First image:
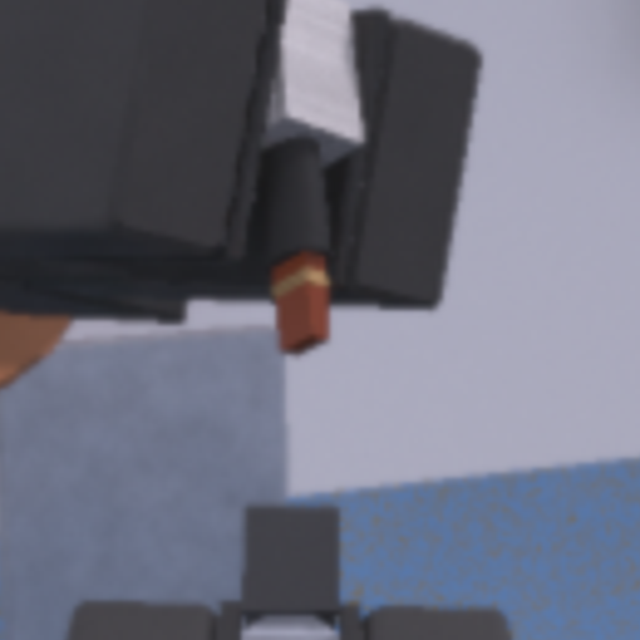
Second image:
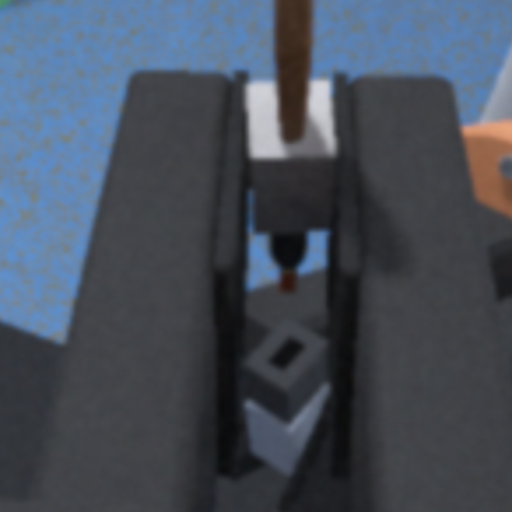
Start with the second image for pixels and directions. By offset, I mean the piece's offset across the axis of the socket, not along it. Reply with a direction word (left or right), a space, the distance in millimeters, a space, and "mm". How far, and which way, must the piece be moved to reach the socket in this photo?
left 0.7 mm
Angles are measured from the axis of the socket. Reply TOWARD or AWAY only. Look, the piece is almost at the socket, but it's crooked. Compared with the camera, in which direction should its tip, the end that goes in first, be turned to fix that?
TOWARD
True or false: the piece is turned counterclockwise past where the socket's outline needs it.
True
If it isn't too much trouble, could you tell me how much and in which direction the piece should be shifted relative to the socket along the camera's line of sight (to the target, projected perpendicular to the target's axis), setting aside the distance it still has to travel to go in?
1.9 mm toward the camera
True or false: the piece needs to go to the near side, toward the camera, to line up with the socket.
True
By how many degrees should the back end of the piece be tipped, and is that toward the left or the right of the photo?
2°, toward the left.
